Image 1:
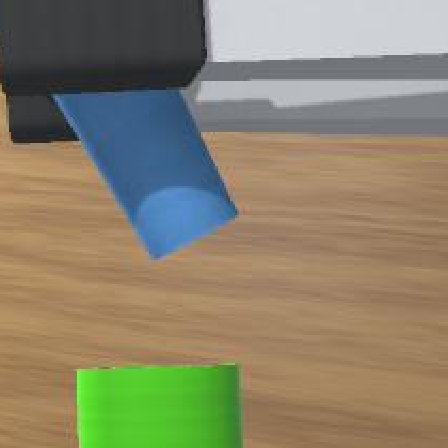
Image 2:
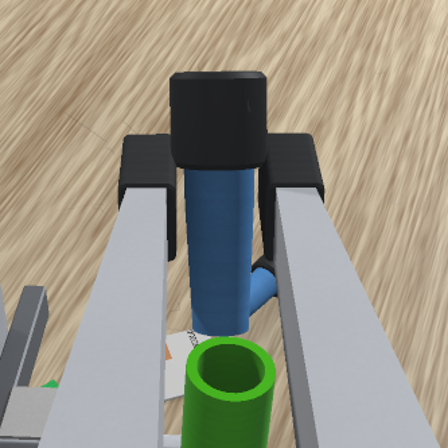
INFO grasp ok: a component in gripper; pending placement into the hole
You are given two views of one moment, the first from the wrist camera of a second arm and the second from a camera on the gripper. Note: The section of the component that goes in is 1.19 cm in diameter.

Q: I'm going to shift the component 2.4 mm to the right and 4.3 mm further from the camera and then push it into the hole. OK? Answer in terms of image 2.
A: No. Tilt the component's back end 6° to the right and 26° nearer to the camera, pivoting on its leading end. Then make that move, and slide it straight in.
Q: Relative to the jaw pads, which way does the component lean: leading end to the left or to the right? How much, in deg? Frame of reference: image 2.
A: 0°
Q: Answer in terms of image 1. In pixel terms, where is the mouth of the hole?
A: (157, 366)
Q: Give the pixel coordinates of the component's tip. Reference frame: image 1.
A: (195, 238)
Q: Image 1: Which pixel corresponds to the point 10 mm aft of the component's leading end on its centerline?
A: (148, 150)
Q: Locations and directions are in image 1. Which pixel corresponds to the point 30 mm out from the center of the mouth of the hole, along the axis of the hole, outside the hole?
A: (145, 79)
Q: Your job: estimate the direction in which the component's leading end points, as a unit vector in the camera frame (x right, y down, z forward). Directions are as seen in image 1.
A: [0.47, 0.88, -0.02]
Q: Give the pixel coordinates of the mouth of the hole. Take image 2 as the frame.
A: (230, 367)
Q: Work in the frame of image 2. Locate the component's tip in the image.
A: (220, 328)
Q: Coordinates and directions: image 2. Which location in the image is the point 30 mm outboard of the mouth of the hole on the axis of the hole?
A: (243, 233)
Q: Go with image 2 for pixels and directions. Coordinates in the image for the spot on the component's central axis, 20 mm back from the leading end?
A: (219, 213)
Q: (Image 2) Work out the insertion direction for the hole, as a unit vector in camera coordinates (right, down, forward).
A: [-0.04, 0.88, 0.47]
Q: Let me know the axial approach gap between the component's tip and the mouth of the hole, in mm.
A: 12.7
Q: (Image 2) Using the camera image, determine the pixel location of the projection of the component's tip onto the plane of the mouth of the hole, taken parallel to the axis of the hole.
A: (215, 383)
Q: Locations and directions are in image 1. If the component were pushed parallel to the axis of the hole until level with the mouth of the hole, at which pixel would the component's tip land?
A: (201, 365)
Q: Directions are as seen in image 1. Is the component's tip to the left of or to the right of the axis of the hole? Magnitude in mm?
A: 4.5 mm right
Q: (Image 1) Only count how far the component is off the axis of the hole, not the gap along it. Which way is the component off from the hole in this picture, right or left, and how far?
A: Right, 4.5 mm
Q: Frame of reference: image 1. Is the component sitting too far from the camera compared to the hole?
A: No
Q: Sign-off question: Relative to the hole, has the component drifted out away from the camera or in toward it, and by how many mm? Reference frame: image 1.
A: In toward the camera, 2.2 mm
